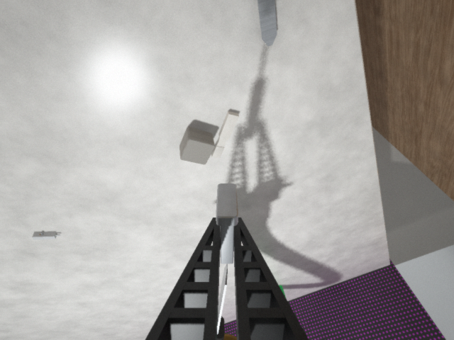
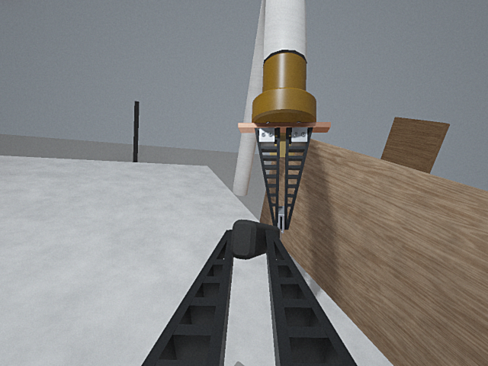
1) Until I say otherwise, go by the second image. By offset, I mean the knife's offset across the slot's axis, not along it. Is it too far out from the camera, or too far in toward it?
Too far out from the camera, 4.9 mm.

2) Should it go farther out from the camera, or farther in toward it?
Farther in toward the camera, 4.9 mm.

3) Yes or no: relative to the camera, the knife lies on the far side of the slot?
Yes

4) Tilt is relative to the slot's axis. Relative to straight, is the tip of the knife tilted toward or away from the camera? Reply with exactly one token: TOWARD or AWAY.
AWAY

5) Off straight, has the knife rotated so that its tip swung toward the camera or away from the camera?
Away from the camera

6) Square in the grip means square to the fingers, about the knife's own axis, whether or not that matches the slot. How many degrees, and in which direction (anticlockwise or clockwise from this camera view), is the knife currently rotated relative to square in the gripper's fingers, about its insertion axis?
4.4°, clockwise

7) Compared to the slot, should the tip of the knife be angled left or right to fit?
Left.
